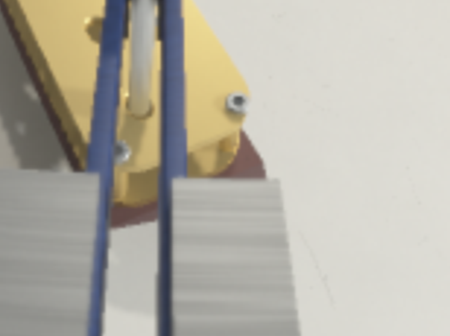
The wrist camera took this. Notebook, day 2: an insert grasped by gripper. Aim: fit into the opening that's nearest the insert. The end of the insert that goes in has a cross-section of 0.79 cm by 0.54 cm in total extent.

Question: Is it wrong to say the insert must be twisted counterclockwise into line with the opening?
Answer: No
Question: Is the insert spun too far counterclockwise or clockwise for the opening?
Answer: Clockwise
